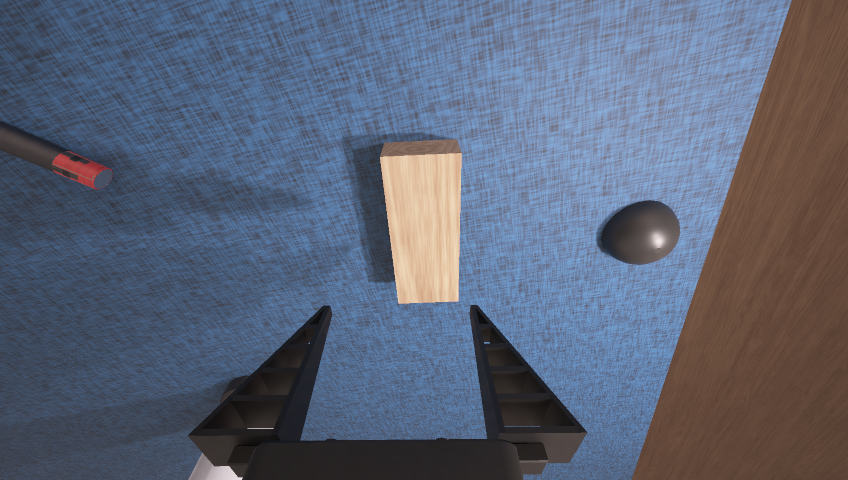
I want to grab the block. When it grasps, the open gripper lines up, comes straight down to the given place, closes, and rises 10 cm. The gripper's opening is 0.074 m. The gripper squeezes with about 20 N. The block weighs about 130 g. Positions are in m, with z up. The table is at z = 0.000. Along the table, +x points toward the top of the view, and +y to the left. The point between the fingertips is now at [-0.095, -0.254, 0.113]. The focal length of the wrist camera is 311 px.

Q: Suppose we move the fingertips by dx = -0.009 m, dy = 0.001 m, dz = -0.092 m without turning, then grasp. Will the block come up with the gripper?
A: No.

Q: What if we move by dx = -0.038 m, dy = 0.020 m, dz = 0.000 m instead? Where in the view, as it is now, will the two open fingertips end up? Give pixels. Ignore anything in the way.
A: [307, 354] and [430, 353]

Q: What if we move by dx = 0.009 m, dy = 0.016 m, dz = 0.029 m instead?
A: [276, 344] and [444, 343]
